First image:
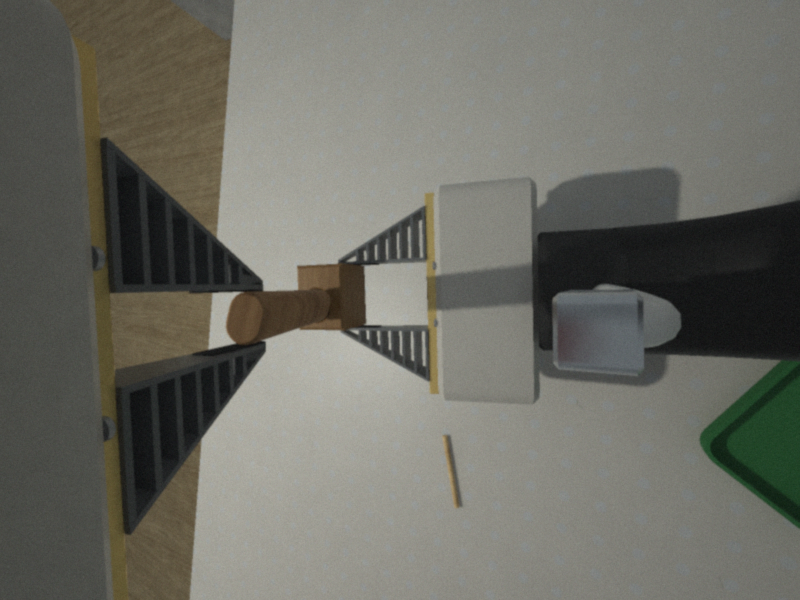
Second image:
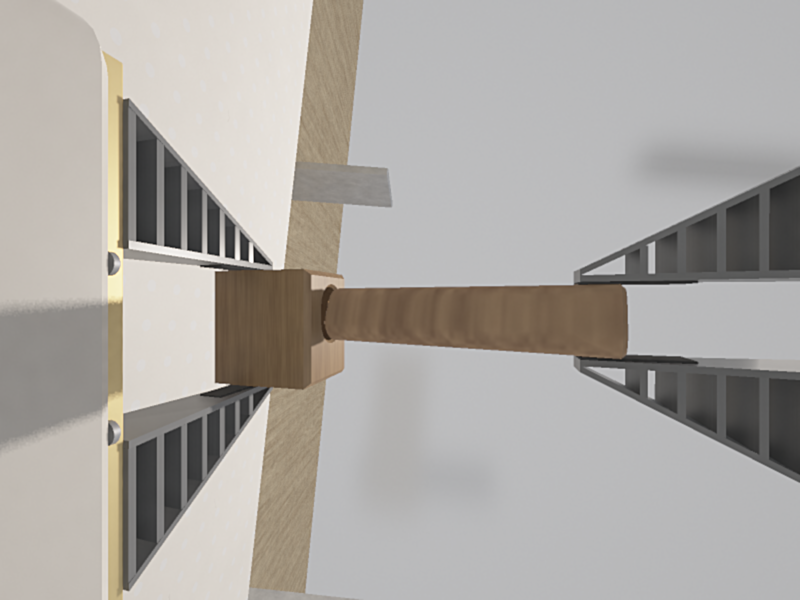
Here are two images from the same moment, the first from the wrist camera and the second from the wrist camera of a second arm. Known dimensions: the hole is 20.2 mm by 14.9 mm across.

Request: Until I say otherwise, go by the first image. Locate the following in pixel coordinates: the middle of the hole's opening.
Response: [317, 305]
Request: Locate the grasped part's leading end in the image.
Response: [318, 305]
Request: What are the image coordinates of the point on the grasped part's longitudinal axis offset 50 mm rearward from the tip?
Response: [287, 311]
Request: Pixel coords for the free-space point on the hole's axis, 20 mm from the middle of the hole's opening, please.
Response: [299, 307]
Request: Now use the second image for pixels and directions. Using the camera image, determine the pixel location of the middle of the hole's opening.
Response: [331, 313]
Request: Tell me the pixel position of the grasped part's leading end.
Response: [336, 313]
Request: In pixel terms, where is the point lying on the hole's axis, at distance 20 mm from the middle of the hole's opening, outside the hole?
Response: [382, 314]
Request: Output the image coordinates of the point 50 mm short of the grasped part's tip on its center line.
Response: [469, 317]
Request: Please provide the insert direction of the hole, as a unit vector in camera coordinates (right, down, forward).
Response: [-0.97, 0.00, 0.26]
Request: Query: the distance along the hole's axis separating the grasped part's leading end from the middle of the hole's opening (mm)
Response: 3.0 mm
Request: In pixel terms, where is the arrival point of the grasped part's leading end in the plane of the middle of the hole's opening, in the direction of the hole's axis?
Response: [328, 313]
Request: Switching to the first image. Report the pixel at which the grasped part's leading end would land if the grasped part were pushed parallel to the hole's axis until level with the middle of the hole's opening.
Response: [321, 305]
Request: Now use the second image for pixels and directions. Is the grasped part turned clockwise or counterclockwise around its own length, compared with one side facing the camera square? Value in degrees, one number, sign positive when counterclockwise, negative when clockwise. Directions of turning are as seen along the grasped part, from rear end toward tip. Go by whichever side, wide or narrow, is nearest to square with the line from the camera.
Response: -13
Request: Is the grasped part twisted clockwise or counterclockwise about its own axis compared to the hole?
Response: clockwise
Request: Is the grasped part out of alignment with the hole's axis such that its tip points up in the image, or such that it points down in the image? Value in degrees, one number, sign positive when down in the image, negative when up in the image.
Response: -1
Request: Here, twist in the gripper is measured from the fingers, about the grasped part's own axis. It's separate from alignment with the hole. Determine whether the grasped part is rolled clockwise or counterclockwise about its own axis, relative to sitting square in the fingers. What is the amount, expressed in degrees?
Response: clockwise, 16°
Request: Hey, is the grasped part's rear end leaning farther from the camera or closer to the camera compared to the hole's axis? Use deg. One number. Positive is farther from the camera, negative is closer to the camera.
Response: -12
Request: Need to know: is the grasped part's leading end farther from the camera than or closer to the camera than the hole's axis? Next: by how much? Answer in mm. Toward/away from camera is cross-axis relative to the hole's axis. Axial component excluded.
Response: closer, 2.6 mm
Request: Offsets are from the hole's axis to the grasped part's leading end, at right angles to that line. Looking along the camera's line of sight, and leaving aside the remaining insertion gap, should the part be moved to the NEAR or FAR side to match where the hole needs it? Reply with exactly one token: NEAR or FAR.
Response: FAR
